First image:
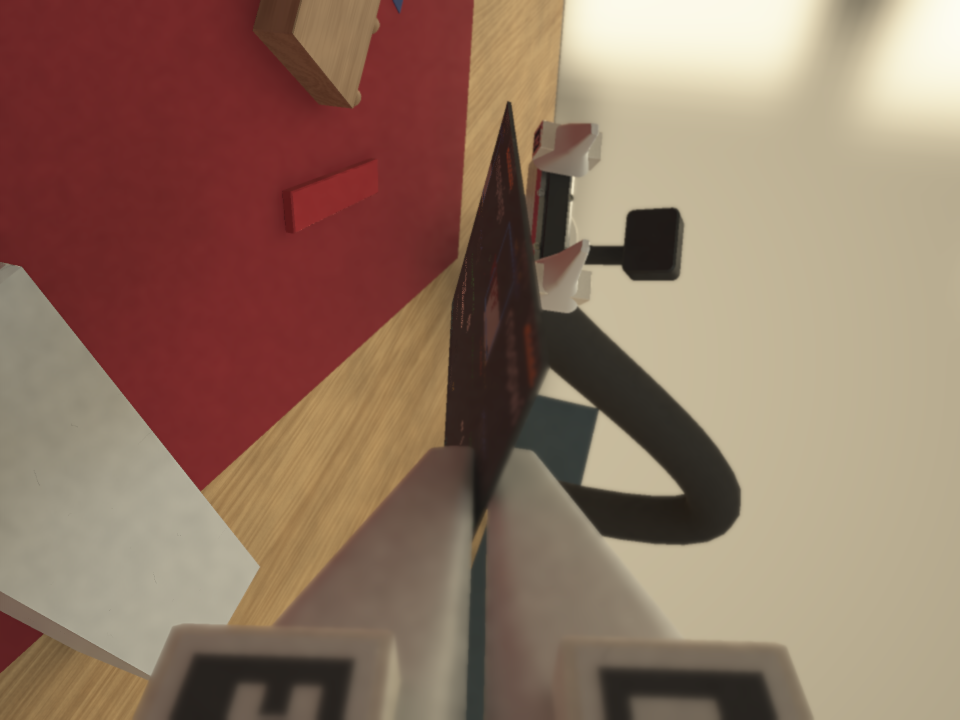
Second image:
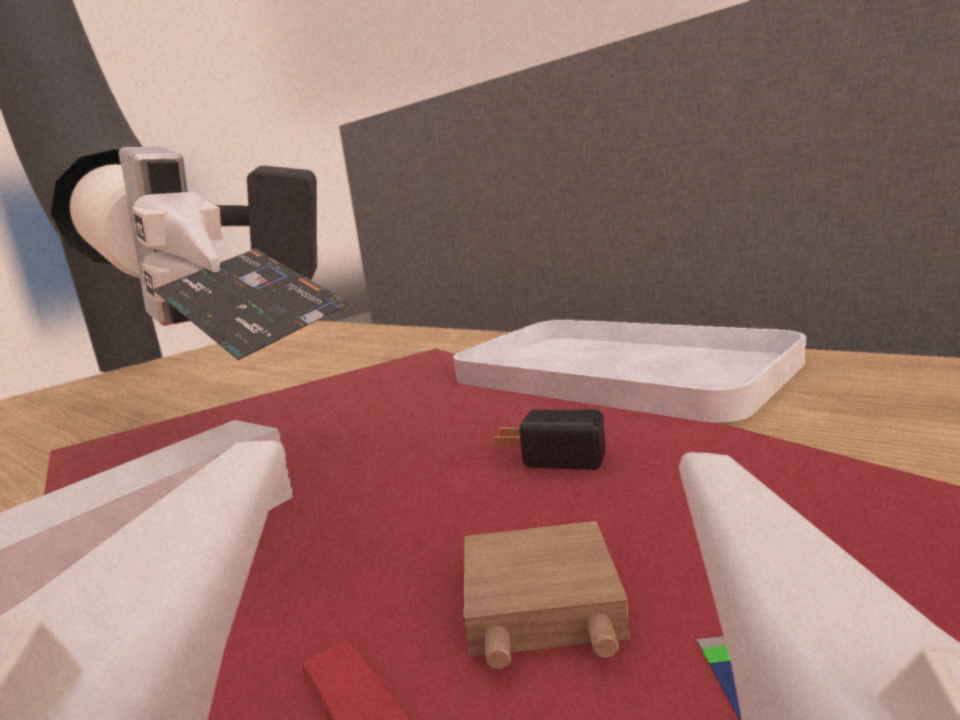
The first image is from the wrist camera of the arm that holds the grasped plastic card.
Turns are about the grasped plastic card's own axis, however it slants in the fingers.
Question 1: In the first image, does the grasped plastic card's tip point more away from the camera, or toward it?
Away
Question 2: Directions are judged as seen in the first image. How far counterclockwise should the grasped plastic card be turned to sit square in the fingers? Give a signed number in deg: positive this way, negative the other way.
14
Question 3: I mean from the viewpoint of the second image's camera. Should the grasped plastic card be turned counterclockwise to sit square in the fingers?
No
